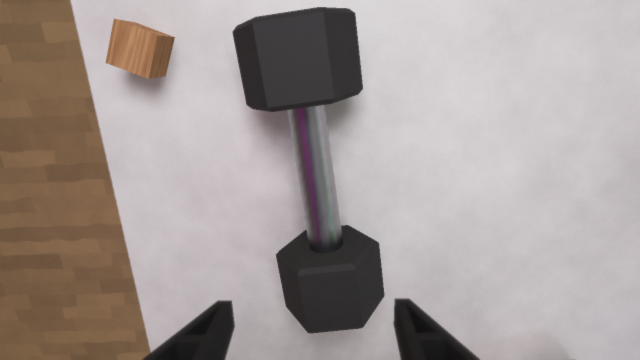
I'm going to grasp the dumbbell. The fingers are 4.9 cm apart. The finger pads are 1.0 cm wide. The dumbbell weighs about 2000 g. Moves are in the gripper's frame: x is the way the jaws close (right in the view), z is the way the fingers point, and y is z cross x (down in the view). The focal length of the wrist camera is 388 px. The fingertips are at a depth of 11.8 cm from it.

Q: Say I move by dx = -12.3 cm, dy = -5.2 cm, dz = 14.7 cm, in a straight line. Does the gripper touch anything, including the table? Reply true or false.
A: false

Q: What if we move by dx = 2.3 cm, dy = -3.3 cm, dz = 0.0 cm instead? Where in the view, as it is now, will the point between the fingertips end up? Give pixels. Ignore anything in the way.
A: (390, 212)

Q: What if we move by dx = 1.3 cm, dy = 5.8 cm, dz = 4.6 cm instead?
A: (348, 355)
